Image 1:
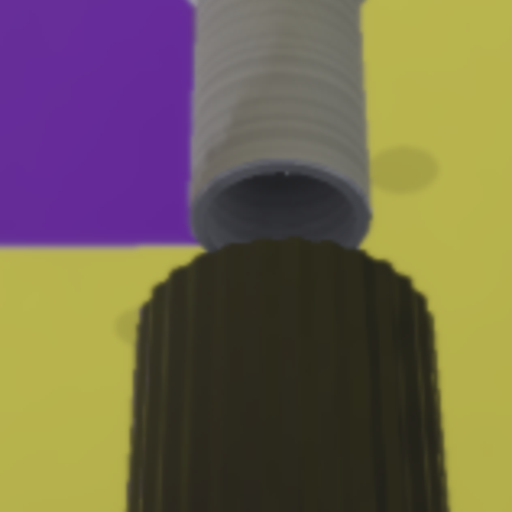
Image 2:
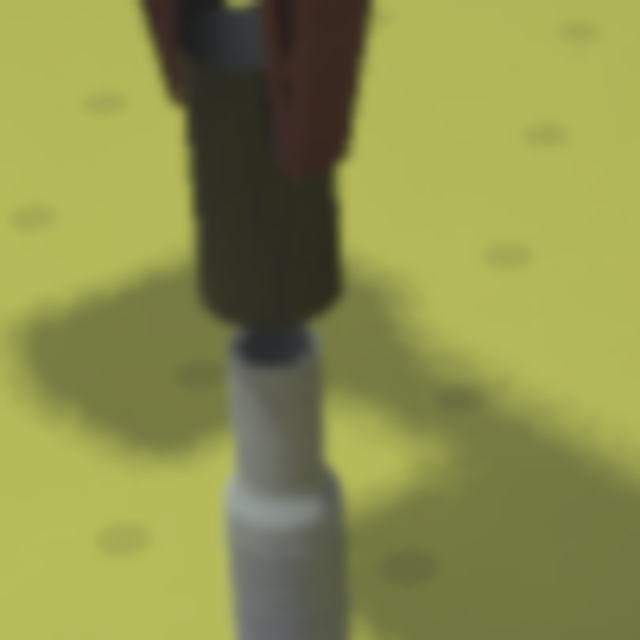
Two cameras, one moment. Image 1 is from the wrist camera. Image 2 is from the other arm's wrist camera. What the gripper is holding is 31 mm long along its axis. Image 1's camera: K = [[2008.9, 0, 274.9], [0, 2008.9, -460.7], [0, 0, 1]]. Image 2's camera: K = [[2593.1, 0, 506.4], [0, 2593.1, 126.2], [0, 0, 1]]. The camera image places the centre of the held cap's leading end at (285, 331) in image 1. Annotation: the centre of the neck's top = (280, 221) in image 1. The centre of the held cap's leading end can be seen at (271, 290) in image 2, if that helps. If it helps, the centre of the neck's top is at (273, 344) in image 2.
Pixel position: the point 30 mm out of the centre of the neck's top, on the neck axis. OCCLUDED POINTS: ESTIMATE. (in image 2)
(257, 102)

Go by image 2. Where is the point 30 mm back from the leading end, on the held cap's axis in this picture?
(254, 42)

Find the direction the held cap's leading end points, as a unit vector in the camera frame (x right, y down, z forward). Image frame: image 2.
[0.01, 0.87, 0.49]

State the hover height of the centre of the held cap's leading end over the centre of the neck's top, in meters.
0.0069 m

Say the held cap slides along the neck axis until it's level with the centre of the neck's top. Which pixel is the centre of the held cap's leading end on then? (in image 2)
(275, 343)

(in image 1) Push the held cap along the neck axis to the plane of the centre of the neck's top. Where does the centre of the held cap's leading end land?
(284, 222)

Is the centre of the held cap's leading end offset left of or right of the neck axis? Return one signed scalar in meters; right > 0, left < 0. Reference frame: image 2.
0.0002

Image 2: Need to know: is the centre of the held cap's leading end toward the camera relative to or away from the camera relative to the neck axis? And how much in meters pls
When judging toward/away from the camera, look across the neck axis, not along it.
Away, 0.0001 m

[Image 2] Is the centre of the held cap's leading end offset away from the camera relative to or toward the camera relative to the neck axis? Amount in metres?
Away, 0.0001 m
